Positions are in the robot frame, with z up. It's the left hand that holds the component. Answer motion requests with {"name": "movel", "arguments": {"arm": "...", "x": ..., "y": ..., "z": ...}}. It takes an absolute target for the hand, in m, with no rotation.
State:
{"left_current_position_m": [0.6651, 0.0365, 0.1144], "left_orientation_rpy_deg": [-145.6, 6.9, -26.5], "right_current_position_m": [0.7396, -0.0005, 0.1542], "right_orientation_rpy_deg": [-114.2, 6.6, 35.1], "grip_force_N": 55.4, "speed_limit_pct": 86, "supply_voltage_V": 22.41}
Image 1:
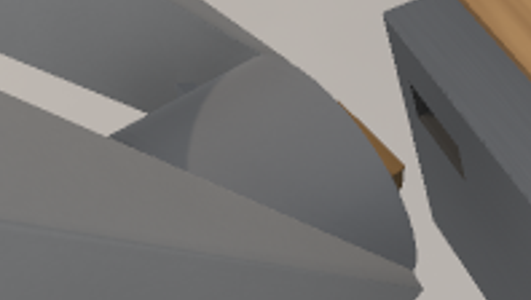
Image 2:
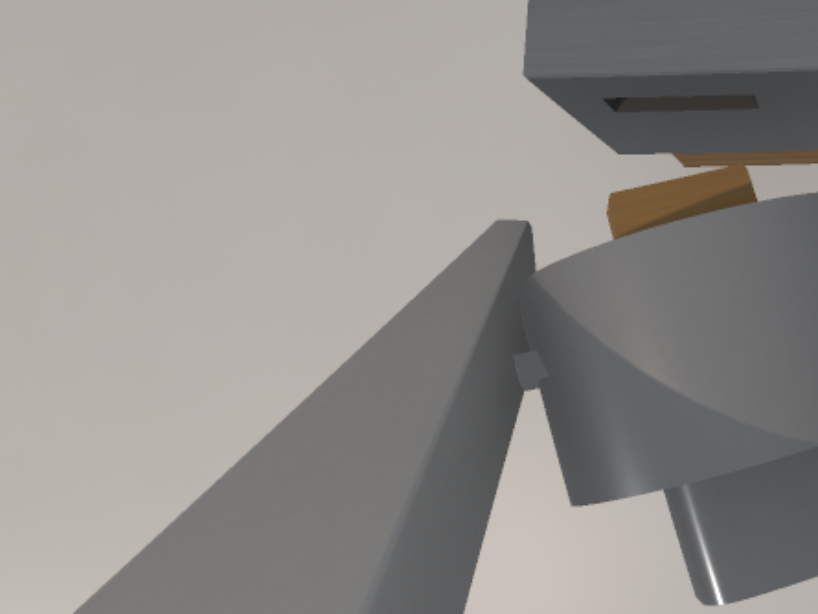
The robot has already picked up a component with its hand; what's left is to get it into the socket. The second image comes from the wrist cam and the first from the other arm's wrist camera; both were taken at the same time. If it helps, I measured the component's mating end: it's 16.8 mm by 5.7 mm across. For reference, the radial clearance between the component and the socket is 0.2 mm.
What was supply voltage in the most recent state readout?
22.41 V
